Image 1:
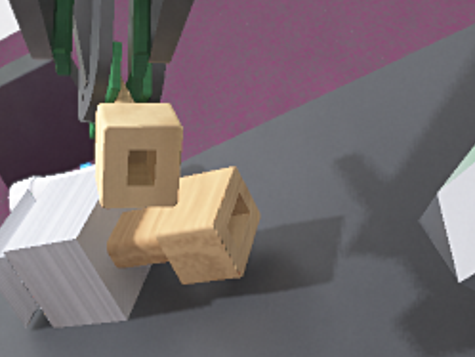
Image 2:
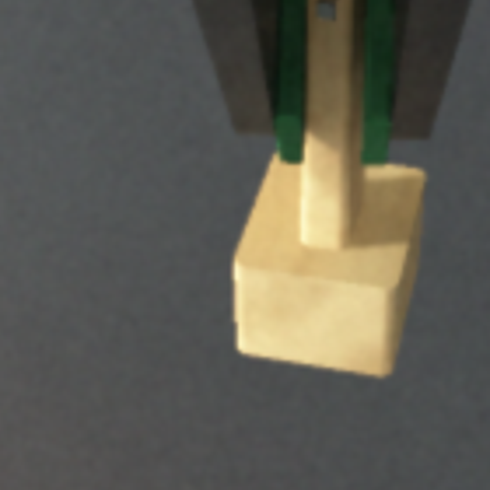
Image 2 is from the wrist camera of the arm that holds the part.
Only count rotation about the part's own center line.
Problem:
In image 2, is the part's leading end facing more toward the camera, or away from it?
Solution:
Away
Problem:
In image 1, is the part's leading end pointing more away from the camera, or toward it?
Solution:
Toward
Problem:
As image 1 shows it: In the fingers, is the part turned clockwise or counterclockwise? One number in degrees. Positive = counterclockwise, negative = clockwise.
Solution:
10
